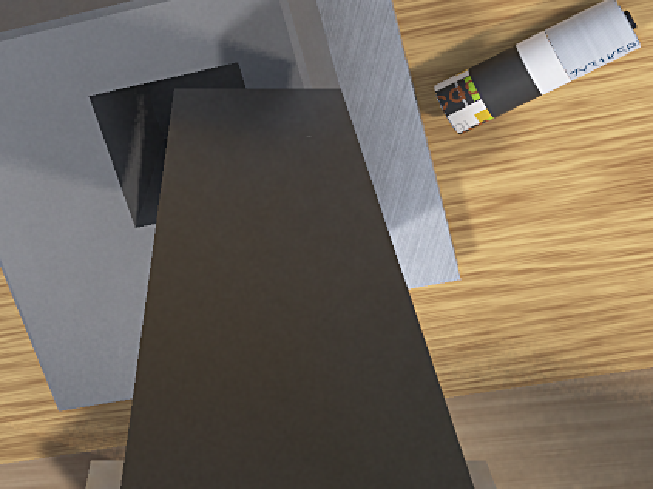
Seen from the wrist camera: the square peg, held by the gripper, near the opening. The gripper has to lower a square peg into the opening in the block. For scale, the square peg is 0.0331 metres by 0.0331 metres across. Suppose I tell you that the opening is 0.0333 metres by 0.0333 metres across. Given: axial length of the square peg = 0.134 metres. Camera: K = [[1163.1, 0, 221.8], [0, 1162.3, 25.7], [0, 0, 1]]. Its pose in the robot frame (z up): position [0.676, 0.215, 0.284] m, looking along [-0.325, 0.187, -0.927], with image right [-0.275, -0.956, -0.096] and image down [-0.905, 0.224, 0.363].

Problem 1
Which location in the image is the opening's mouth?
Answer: [185, 147]

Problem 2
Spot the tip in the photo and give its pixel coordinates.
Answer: [257, 166]

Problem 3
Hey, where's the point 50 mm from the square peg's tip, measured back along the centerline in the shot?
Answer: [266, 279]

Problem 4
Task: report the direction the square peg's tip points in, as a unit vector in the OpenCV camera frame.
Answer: [0.00, -0.24, 0.97]

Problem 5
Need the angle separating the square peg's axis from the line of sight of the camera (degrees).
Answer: 21°

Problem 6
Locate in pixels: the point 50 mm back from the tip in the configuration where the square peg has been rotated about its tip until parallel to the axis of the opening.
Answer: [235, 312]

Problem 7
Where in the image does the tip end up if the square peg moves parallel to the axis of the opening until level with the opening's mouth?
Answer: [261, 135]

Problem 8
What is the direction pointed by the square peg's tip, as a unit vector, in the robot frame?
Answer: [-0.09, 0.13, -0.99]

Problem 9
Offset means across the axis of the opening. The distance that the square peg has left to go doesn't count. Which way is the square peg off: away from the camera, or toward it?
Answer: toward

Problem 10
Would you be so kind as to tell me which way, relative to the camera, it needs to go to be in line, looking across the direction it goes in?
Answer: Away from the camera

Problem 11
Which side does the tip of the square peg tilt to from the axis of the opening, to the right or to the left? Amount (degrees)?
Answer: Left, 4°

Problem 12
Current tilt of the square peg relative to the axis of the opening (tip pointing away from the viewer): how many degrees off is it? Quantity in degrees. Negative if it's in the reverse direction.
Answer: 8

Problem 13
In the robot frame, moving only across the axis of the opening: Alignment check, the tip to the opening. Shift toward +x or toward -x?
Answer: +x

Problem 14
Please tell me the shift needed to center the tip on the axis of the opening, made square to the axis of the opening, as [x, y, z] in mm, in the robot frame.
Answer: [1.0, 16.9, 0.0]

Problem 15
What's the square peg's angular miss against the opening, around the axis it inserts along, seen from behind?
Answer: 16 degrees clockwise

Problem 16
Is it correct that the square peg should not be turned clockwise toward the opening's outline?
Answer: Yes
